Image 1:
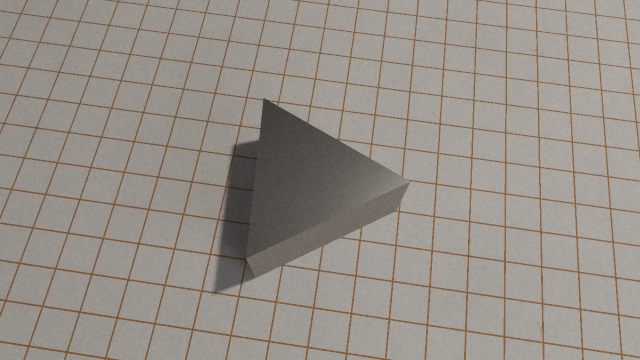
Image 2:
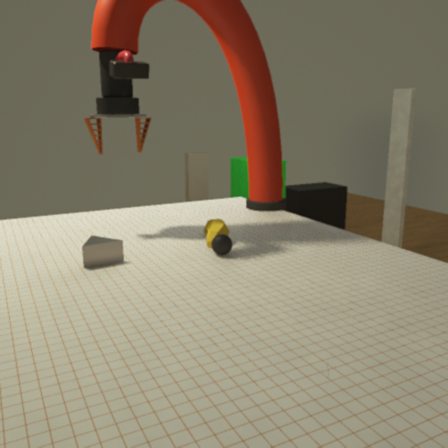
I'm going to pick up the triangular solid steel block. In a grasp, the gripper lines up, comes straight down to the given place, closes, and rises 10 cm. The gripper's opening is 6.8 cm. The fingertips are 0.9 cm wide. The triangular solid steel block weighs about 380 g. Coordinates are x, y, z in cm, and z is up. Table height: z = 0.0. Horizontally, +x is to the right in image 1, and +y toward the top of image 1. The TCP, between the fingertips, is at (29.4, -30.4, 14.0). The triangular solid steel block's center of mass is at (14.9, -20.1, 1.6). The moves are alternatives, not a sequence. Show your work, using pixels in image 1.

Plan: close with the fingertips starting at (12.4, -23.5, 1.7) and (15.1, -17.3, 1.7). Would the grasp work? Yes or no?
Open fingertips: (232, 284) and (313, 121)
Their height above the table: 1.7 cm
Way in: clear.
The fingers overlap it by 1.5 cm from their tips.
Width at the pads: 5.2 cm
Once gripped, the pads press on it about 5° from head-on.
Weight: about 380 g
Center of mass: (307, 192), 1.3 cm horizontally from the middle of where it's gripped
The pads can hold that.
Answer: Yes

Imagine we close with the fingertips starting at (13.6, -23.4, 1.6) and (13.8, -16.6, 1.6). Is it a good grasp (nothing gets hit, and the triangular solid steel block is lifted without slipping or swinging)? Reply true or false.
Open fingertips: (269, 281) and (279, 107)
Their height above the table: 1.6 cm
Way in: clear.
The fingers overlap it by 1.6 cm from their tips.
Width at the pads: 5.7 cm
Once gripped, the pads press on it about 15° from head-on.
Weight: about 380 g
Center of mass: (307, 192), 1.2 cm horizontally from the middle of where it's gripped
The pads can hold that.
Answer: true
